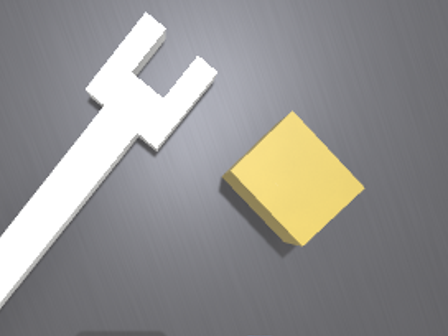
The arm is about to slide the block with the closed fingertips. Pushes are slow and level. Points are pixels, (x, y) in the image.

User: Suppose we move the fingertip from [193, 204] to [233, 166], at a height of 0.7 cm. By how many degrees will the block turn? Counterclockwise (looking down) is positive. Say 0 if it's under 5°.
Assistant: -17
